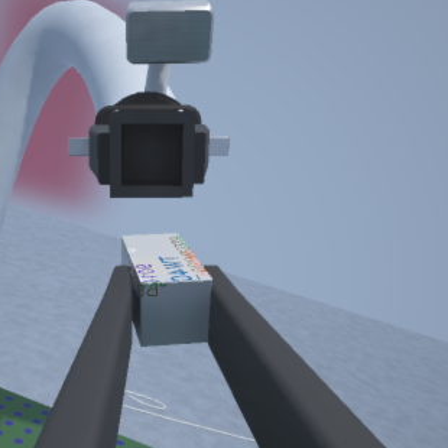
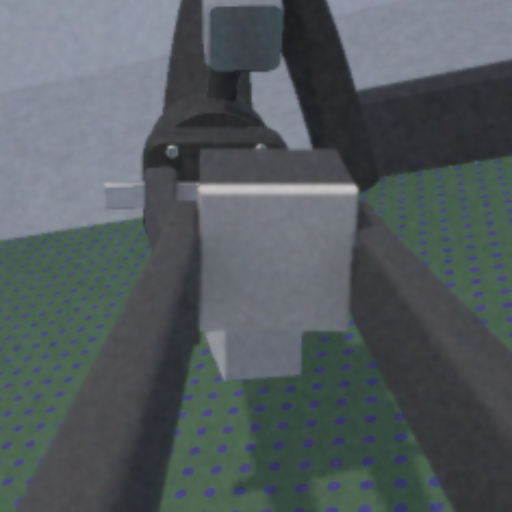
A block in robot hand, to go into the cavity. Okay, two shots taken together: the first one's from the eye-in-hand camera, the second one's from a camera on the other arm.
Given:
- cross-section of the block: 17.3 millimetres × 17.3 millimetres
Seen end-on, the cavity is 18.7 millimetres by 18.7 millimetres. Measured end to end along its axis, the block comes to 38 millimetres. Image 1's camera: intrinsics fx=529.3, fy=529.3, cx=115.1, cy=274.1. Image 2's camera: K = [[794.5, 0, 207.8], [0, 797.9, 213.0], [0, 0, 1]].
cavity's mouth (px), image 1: [151, 155]
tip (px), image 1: [149, 260]
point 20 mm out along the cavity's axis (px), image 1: [153, 159]
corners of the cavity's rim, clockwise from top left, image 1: [121, 123], [183, 123], [181, 186], [121, 186]
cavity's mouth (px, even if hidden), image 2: [266, 213]
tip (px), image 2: [263, 341]
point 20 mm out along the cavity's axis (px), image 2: [260, 181]
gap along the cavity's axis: 6 mm
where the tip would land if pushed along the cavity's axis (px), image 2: [265, 355]
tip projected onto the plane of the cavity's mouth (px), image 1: [148, 256]

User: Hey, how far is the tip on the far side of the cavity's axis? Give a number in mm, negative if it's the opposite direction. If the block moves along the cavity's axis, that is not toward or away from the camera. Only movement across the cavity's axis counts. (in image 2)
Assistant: 31

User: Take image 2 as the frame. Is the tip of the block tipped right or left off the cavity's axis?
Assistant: right

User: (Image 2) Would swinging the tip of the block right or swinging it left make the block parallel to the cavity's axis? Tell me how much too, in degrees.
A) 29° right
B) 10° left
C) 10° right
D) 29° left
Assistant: B

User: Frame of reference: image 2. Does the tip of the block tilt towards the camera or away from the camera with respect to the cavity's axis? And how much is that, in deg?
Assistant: 5° towards

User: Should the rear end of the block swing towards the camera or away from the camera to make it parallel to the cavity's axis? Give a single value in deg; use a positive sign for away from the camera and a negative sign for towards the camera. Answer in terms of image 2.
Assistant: -5

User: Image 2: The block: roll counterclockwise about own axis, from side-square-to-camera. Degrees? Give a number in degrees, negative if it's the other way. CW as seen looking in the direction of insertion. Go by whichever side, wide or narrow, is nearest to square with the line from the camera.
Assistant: 28

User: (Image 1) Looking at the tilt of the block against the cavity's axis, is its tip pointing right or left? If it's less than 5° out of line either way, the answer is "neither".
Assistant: left

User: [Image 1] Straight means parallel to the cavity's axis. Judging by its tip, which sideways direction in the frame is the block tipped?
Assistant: Left
